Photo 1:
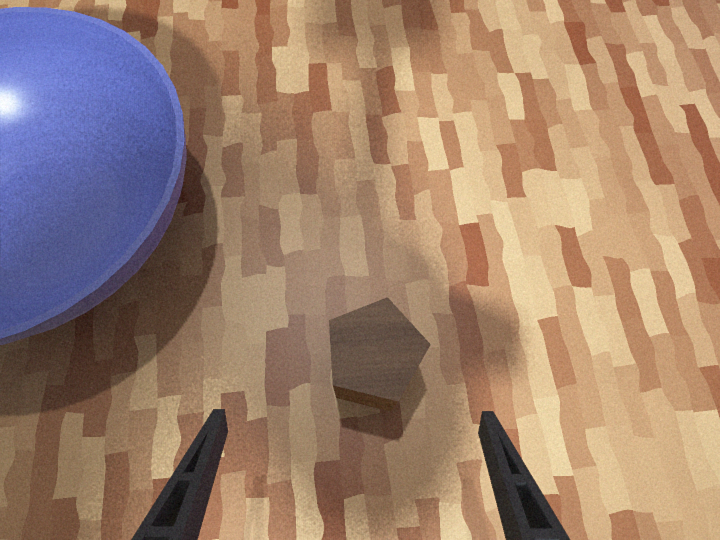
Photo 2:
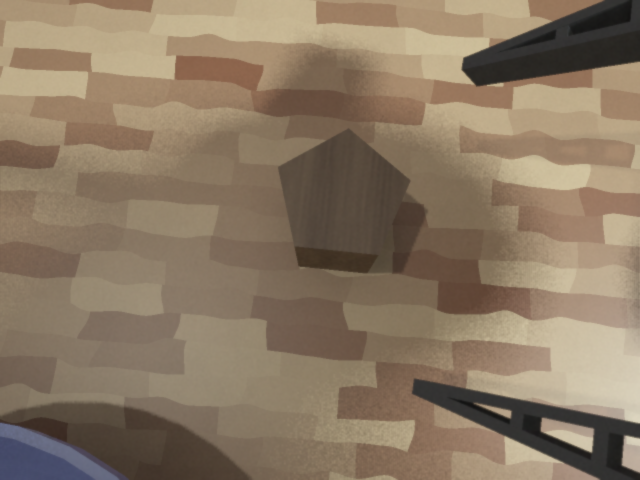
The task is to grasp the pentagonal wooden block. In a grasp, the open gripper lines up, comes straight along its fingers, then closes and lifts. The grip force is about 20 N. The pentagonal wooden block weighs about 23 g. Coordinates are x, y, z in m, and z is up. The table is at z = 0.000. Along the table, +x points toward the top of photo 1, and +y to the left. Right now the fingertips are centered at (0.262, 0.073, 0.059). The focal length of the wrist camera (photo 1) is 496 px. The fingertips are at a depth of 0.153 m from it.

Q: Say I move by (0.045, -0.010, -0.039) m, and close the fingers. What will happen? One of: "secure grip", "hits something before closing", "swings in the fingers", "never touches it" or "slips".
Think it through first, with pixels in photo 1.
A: Open fingertips: (283, 315) and (471, 316)
Their height above the table: 0.020 m
Way in: clear.
The fingers overlap it by 0.034 m from their tips.
Width at the pads: 0.037 m
Once gripped, the pads press on it head-on.
Weight: about 23 g
Center of mass: (373, 358)
The pads can hold that.
Answer: secure grip
